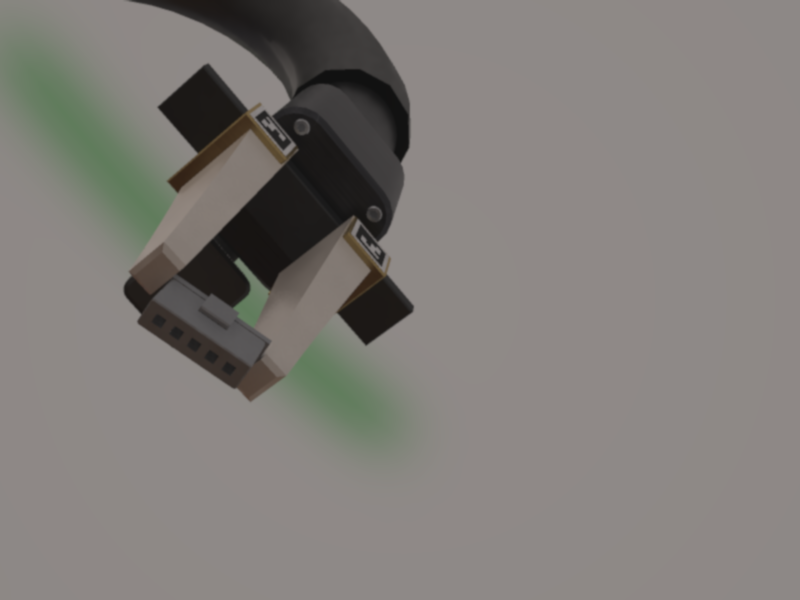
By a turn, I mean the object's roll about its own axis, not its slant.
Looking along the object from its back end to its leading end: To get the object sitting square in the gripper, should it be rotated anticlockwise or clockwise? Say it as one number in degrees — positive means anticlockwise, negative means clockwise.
14.9
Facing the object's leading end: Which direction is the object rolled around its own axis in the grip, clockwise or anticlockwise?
Anticlockwise
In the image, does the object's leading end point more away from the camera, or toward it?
Toward
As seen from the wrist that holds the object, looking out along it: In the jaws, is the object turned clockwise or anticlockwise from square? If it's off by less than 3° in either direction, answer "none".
Clockwise
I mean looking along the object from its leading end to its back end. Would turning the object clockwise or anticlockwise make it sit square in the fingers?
Clockwise
